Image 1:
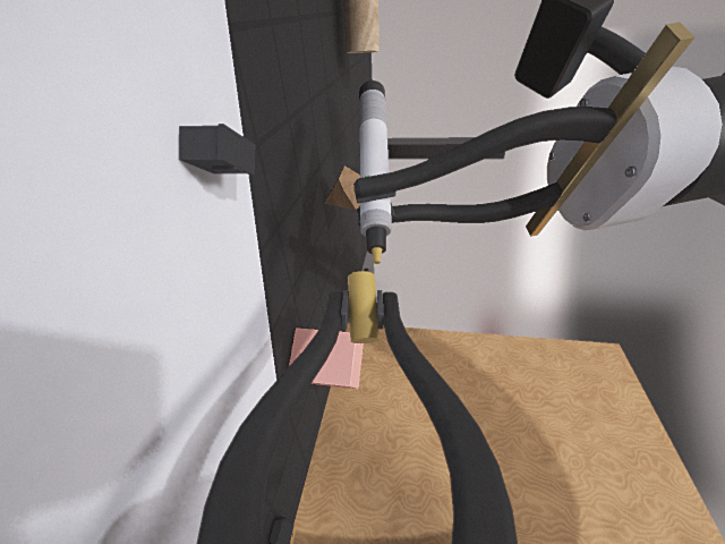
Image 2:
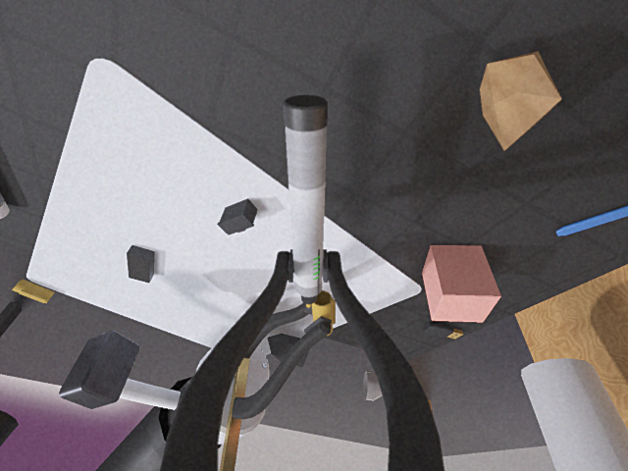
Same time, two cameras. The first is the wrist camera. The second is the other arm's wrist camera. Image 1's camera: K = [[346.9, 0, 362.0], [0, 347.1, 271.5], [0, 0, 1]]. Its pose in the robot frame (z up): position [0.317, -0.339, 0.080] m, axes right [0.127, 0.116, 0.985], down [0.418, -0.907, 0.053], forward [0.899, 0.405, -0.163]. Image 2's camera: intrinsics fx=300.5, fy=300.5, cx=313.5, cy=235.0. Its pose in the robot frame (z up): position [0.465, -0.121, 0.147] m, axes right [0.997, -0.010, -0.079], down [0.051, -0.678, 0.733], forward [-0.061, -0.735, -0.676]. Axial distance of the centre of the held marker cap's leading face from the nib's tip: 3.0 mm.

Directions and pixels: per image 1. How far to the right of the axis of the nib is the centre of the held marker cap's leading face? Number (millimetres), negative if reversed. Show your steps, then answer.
Leading end at (361, 276), nib at (377, 262)
Gap along the axis ≈ 3.0 mm
Pushed straight on, it lands at (361, 270)
Its miss has a component of 16.0 px left
Scale that way ≈ 2.21 px/mm
Offset = 16.0 / 2.21 = 7.2 mm
So: -7.2

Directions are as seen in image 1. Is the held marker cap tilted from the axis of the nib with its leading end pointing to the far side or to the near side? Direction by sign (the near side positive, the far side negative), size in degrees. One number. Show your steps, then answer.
If it were straight, the held marker cap would be seen about 66° from end-on
It's seen about 68° from end-on
Its back end leans 68 - 66 = 2° to the far side, so its leading end points to the near side
So: 2

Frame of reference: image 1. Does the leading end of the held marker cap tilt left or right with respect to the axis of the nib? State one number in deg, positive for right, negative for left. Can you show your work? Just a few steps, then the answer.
Leading end at (361, 276)
20 mm back along its center line: (363, 318)
If it were straight, that would be at (361, 318)
The difference has a component of 2.1 px right
At about 2.3 px/mm, that's 2.1 / 2.3 = 0.9 mm
Its back end leans asin(0.9 / 20) = 3° that way, so its leading end points left
So: -3

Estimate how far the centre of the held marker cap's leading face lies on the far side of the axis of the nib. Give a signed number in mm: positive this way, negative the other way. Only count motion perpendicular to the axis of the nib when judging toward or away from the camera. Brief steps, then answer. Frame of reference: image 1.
Image 1: leading end at (361, 276), nib at (377, 262)
Image 2: leading end at (321, 298), nib at (309, 305)
Let g be the gap along the axis, d the offset away from image 1's camera, and s the offset to the right in image 1
s ≈ -7.2 mm
In image 1 it looks 6.0 mm out along the axis: 0.89 g + 0.45 d + 0.01 s = 6.0
In image 2 it looks 7.7 mm across the axis (right is positive): 1.0 d = 7.7
Solving: g = 2.9 mm, d = 7.7 mm
So: 7.7
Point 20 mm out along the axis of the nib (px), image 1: (378, 305)
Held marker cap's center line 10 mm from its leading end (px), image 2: (322, 309)
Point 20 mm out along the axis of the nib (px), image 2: (309, 325)
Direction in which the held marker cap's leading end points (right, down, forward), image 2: [-0.05, -0.79, -0.61]
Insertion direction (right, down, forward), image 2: [0.00, -0.76, -0.64]
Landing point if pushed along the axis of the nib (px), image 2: (322, 294)
